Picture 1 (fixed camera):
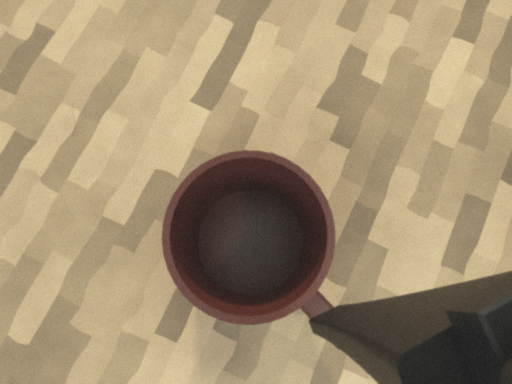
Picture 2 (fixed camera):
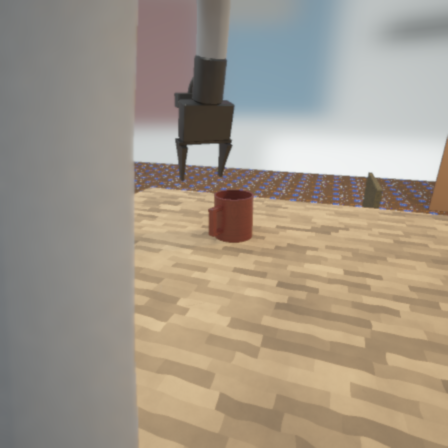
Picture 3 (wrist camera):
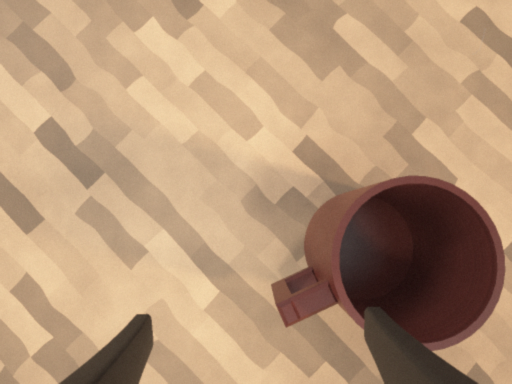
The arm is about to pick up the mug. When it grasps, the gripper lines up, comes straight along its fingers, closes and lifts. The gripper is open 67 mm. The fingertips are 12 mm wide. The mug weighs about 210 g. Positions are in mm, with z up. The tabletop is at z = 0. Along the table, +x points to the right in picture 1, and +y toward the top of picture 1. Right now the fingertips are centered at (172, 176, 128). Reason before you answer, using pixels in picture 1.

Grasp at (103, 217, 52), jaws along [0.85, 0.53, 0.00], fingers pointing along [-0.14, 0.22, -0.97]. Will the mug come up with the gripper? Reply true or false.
Open fingertips: (134, 314) and (244, 245)
Their height above the table: 52 mm
Way in: clear.
The fingers overlap it by 36 mm from their tips.
Width at the pads: 9 mm
Once gripped, the pads press on it about 10° from head-on.
Weight: about 210 g
Center of mass: (257, 246)
The pads can hold that.
Answer: true
